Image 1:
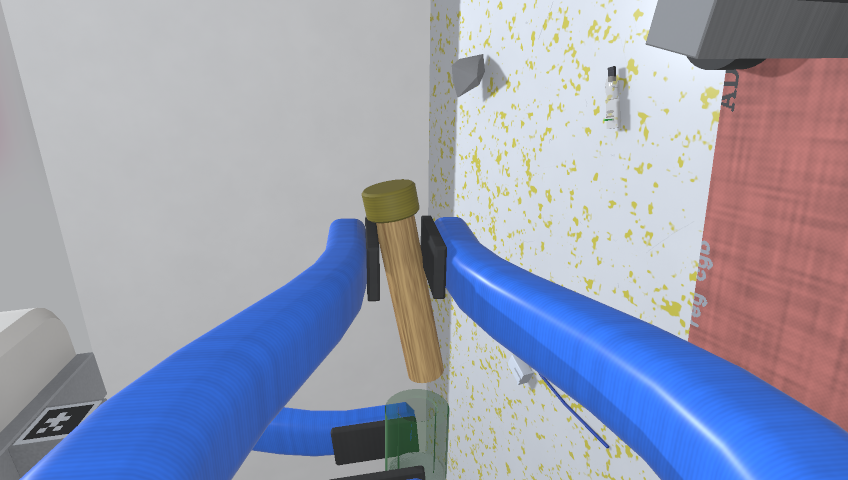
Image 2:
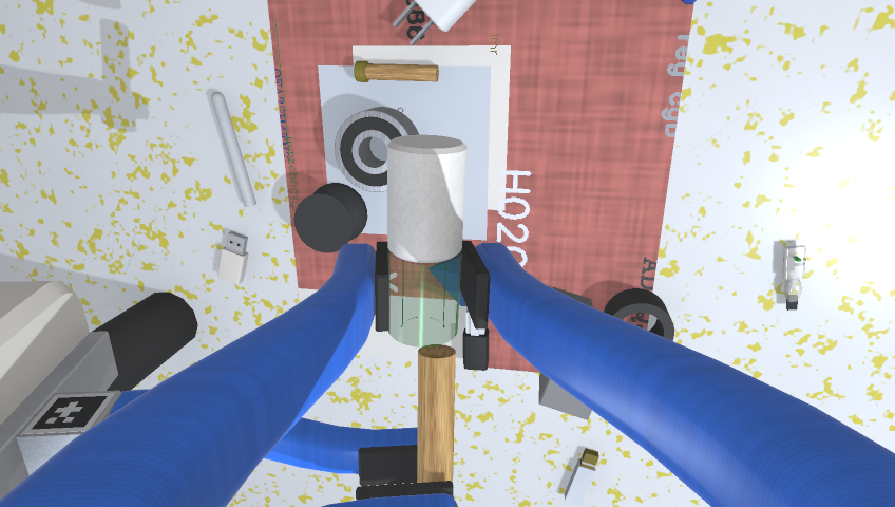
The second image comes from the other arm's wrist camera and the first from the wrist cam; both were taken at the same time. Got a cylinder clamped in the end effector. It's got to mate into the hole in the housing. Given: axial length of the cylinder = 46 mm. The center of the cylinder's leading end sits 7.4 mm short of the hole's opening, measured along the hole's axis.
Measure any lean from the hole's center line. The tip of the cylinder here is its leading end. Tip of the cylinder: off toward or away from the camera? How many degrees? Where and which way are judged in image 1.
Away, 2°
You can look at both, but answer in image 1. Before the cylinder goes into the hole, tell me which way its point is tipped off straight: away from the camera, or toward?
Away
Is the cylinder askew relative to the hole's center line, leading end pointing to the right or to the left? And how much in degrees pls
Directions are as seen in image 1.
11° right
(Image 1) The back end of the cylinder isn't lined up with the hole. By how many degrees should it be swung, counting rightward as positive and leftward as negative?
+11°
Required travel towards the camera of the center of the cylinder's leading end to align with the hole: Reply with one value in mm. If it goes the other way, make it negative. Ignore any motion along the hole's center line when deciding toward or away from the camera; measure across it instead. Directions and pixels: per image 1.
3.8
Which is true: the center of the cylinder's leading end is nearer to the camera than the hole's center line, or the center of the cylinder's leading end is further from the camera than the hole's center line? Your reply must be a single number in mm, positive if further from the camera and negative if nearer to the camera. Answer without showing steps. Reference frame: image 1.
3.8
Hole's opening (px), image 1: (417, 408)
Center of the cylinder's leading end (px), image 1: (426, 371)
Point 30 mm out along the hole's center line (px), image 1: (419, 291)
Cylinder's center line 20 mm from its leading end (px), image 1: (410, 297)
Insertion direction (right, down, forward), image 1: [-0.02, 0.95, 0.32]
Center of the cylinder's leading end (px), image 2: (436, 351)
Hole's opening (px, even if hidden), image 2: (422, 328)
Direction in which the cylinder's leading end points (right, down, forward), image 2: [0.02, -0.98, -0.20]
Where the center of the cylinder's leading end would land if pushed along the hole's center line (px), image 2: (437, 322)
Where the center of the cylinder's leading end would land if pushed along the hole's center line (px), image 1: (425, 398)
